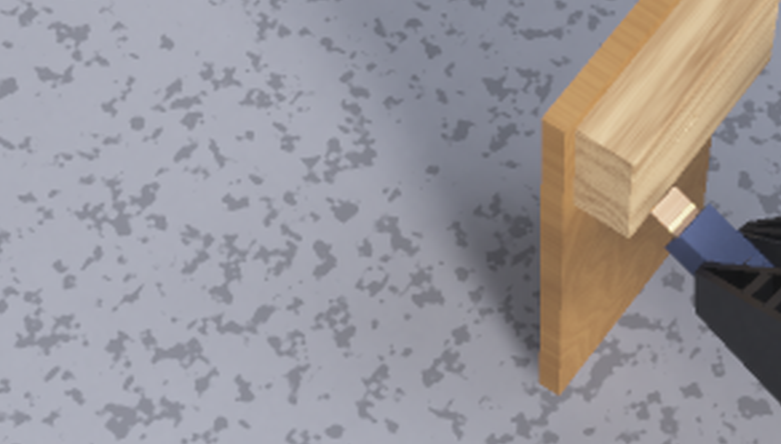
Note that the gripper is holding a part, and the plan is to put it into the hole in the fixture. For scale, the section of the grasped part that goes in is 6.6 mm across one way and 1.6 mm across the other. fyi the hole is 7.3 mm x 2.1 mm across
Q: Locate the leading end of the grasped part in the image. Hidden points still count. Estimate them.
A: (661, 200)
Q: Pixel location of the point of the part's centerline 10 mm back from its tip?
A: (704, 243)
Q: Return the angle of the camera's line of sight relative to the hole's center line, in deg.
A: 76°
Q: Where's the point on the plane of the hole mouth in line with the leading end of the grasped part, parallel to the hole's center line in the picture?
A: (653, 195)
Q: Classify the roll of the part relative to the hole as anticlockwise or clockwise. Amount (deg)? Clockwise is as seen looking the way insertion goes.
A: Unclear from this view: somewhere between 8° clockwise and 23° anticlockwise. I'd look again from closer, or from another side.
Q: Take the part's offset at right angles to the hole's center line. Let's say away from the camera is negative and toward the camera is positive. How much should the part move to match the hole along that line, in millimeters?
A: +4.5 mm
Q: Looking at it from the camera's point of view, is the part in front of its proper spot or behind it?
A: behind
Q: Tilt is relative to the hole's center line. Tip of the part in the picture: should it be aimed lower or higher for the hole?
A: lower
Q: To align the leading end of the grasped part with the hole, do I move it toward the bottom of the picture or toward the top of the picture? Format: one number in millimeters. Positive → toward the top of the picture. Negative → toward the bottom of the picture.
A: 12.6
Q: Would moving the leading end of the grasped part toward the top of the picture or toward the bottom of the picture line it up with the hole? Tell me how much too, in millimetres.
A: Up, 12.6 mm
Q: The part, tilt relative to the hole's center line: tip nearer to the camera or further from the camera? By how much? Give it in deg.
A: Nearer, 18°
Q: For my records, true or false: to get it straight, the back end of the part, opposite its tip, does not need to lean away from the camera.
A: True
